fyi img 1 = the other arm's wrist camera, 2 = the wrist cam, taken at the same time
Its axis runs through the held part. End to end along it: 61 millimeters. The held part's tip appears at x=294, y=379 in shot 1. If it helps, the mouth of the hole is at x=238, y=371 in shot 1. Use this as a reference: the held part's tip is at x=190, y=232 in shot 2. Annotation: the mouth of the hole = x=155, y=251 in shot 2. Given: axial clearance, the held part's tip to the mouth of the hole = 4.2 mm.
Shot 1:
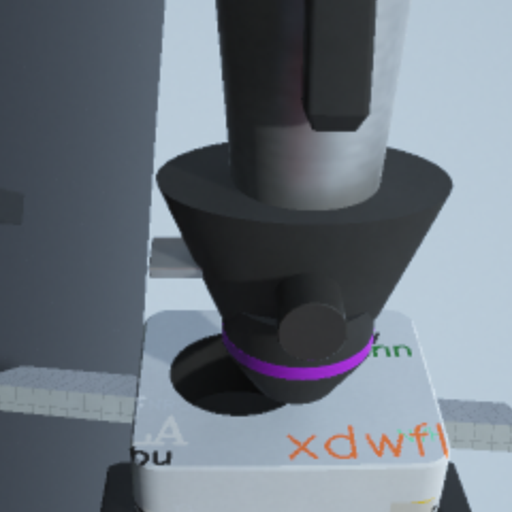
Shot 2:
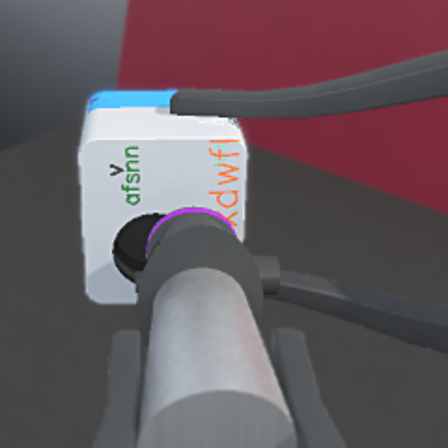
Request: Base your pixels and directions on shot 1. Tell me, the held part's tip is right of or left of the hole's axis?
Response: right
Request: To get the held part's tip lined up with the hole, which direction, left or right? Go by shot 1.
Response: left
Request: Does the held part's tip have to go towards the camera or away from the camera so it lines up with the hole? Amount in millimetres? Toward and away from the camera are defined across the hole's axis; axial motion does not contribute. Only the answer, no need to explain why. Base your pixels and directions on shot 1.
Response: away, 6.4 mm
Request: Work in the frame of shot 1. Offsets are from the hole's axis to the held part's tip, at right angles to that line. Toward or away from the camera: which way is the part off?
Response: Toward the camera
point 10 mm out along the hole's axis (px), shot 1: x=239, y=306
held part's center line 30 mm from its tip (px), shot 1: x=307, y=147
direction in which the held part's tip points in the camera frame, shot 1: [0.00, 0.83, 0.56]
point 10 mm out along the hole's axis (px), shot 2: x=156, y=277
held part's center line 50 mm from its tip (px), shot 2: x=210, y=397
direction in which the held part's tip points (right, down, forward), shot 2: [-0.02, -0.43, 0.90]
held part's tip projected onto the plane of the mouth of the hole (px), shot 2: x=189, y=222
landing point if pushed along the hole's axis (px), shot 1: x=293, y=405
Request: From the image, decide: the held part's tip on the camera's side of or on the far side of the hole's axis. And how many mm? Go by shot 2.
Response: camera's side, 6.1 mm
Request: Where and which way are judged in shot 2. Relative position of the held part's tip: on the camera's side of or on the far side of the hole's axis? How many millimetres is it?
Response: camera's side, 6.1 mm
